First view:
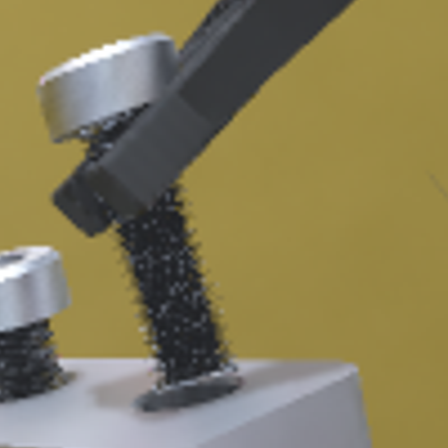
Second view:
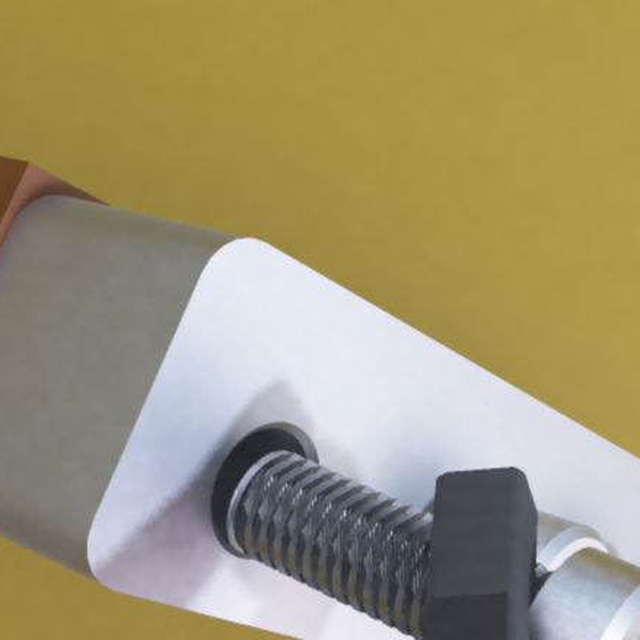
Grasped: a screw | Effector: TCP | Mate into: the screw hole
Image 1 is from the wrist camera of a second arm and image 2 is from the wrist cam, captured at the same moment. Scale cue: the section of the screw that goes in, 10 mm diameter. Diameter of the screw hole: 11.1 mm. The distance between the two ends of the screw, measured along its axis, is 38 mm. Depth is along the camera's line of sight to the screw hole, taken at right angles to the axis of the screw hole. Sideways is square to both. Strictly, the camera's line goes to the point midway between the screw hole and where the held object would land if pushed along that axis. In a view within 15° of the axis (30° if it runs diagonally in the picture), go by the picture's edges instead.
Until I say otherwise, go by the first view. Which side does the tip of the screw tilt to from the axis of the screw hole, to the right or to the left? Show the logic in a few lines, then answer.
Tip at [198, 381]
30 mm back along its center line: [121, 124]
If it were straight, that would be at [143, 118]
The difference has a component of 22.7 px to the left
At about 9.57 px/mm, that's 22.7 / 9.57 = 2.4 mm
Its tail end leans asin(2.4 / 30) = 5° that way, so its tip points to the right
=> Right

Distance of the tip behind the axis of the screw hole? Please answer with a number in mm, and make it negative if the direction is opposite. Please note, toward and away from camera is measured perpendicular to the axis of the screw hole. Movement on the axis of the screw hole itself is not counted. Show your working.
The first view: tip at [198, 381], screw hole at [187, 393]
The second view: tip at [263, 500], screw hole at [267, 490]
Let g be the gap along the axis, d the offset away from the first view's camera, and s the offset to the right in the first view
s ≈ 1.4 mm
In the first view it looks 1.0 mm out along the axis: 0.97 g + 0.24 d = 1.0
In the second view it looks 0.9 mm across the axis (down is positive): 0.67 d + 0.74 s = 0.9
Solving: g = 1.1 mm, d = -0.2 mm
=> -0.2

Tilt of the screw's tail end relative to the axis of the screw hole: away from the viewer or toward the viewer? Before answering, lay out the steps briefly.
If it were straight, the screw would be seen about 76° from end-on
It's seen about 87° from end-on
Its tail end leans 87 - 76 = 11° away from the viewer, so its tip points toward the viewer
=> Away

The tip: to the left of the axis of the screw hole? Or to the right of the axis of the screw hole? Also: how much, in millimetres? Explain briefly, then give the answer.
Tip at [198, 381], screw hole at [187, 393]
Gap along the axis ≈ 1.0 mm
Pushed straight in, it lands at [199, 390]
Its miss has a component of 12.8 px to the right
Scale that way ≈ 9.31 px/mm
Offset = 12.8 / 9.31 = 1.4 mm
=> 1.4 mm right
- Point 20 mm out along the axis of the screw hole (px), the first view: [151, 220]
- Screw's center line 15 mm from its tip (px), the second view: [398, 564]
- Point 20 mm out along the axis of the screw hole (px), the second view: [432, 552]
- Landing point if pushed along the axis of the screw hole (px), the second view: [255, 497]

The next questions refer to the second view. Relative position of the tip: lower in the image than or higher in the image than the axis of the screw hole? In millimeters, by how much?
0.9 mm lower

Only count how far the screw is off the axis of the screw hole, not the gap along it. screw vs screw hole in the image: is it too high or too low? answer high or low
low

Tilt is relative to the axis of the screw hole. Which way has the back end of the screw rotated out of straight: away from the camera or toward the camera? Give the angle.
Away from the camera, 11°

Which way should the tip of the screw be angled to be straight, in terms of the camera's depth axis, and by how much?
Away from the camera, 11°
